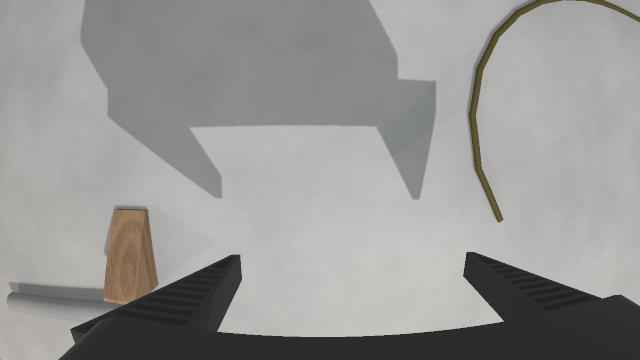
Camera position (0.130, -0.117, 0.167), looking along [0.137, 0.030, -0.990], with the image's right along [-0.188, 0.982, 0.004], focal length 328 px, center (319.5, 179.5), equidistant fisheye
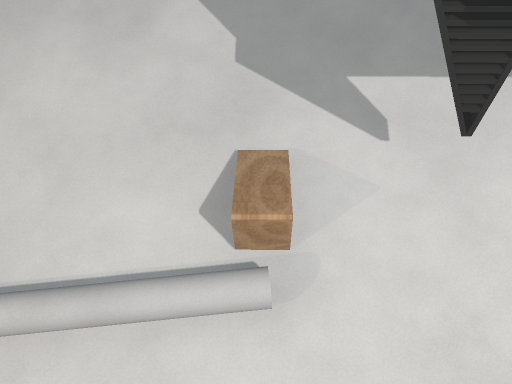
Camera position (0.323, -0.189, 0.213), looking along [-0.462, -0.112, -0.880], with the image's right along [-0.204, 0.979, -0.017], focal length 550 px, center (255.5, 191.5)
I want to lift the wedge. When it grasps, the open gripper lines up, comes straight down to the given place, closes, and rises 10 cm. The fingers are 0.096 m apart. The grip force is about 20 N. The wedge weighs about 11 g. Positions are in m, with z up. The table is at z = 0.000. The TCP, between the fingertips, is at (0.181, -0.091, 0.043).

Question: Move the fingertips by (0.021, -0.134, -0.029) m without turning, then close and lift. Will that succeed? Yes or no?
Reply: No

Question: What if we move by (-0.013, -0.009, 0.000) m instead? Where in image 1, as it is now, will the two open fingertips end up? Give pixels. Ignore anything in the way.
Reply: (225, 233) and (456, 232)

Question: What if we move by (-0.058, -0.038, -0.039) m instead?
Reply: (205, 116) and (393, 116)

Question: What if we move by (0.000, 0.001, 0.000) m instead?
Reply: (243, 268) and (467, 264)

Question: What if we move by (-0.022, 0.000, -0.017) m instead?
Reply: (255, 207) and (463, 207)

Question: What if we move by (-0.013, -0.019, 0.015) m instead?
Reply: (188, 241) and (447, 242)

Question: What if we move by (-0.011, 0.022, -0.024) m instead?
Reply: (300, 235) and (487, 231)
